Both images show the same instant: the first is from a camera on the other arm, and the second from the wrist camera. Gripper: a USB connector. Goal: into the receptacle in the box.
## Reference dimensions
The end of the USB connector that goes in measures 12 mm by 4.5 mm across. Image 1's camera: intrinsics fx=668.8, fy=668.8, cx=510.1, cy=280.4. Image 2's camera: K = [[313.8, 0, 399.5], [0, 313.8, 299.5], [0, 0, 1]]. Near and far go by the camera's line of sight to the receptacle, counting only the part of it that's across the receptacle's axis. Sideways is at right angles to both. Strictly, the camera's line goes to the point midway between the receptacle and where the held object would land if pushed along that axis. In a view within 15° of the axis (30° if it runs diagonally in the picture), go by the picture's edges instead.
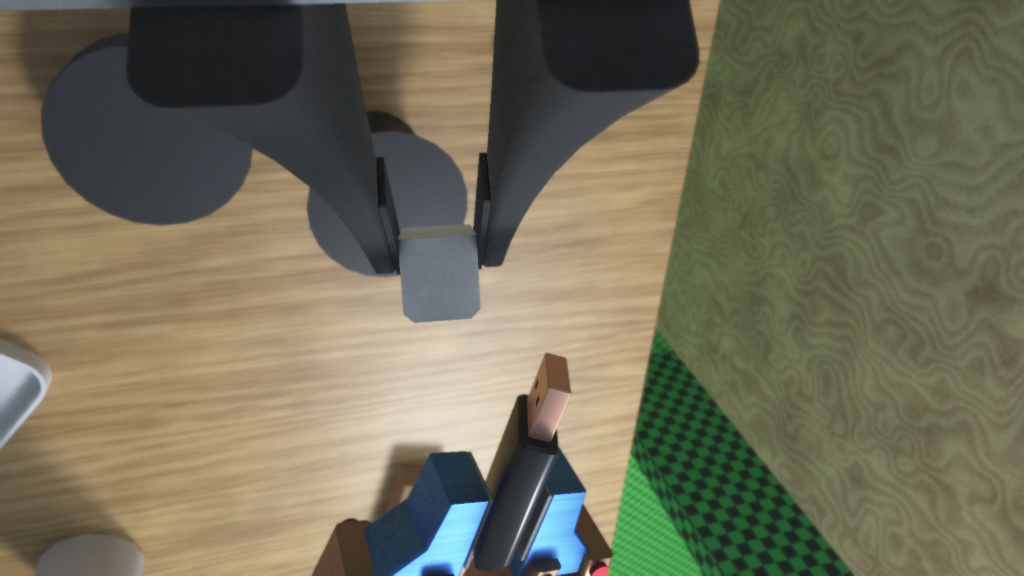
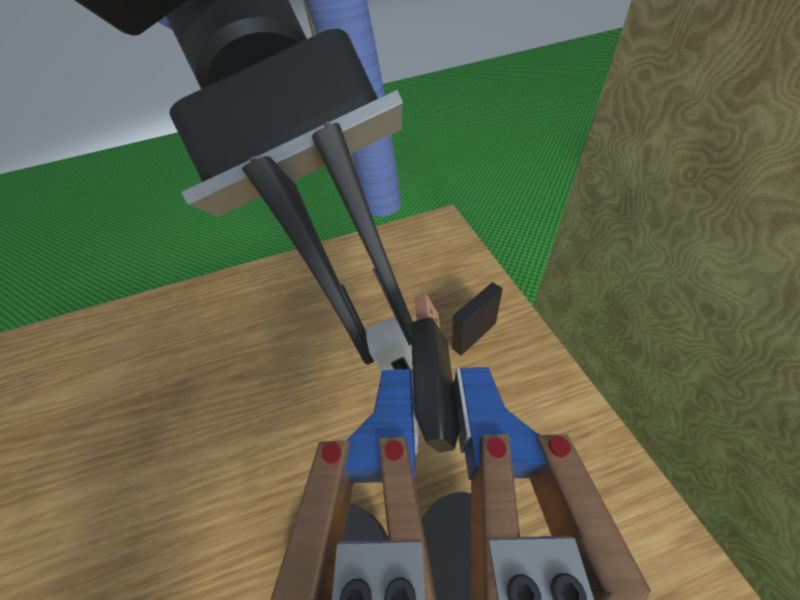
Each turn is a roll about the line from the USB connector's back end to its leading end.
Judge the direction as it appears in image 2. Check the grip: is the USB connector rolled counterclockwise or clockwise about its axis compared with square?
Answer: Counterclockwise
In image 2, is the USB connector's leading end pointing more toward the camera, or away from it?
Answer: Away
